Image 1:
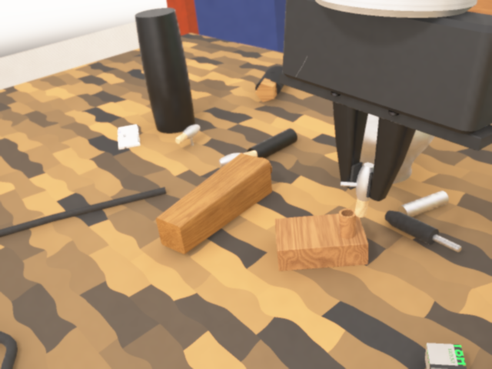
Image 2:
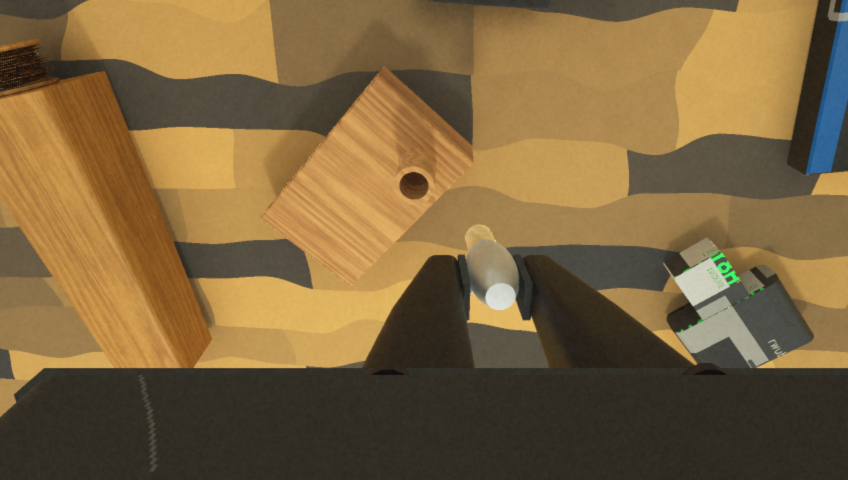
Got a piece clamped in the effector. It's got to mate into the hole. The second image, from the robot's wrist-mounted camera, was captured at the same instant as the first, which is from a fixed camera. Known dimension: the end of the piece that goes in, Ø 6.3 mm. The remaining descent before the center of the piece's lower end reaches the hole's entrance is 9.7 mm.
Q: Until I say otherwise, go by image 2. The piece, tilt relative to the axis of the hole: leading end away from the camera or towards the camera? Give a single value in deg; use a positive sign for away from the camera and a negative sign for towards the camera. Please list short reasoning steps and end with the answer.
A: Leading end at (478,235)
30 mm back along its center line: (499,294)
If it were straight, that would be at (483,310)
The difference has a component of 15.8 px towards the camera
At about 4.63 px/mm, that's 15.8 / 4.63 = 3.4 mm
Its rear end leans asin(3.4 / 30) = 7° that way, so its leading end points away from the camera
So: 7
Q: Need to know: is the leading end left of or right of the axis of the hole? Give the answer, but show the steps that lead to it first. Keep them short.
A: Leading end at (478,235), hole at (413,186)
Gap along the axis ≈ 9.7 mm
Pushed straight in, it lands at (476,217)
Its miss has a component of 64.3 px right
Scale that way ≈ 4.08 px/mm
Offset = 64.3 / 4.08 = 15.8 mm
So: Right
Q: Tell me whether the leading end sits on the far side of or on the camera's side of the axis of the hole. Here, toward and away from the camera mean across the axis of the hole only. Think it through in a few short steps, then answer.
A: Image 2: leading end at (478,235), hole at (413,186)
Image 1: leading end at (360,214), hole at (347,213)
Let g be the gap along the axis, d the offset away from image 2's camera, and s the offset to the right in image 2
s ≈ 15.8 mm
In image 2 it looks 8.3 mm out along the axis: 0.37 g + 0.91 d - 0.15 s = 8.3
In image 1 it looks -1.0 mm out along the axis: 0.83 g - 0.42 d - 0.36 s = -1.0
Solving: g = 9.6 mm, d = 7.8 mm
So: Far side
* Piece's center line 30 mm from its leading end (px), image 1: (368,166)
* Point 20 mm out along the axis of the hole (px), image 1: (347,183)
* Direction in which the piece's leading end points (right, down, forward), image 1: [-0.04, 0.87, 0.50]
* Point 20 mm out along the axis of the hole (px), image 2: (407,221)
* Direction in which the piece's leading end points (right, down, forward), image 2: [-0.03, -0.36, 0.93]
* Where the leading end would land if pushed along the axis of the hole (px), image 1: (360,229)
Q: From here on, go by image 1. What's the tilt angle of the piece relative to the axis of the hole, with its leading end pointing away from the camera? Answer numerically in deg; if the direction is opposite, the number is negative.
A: -2
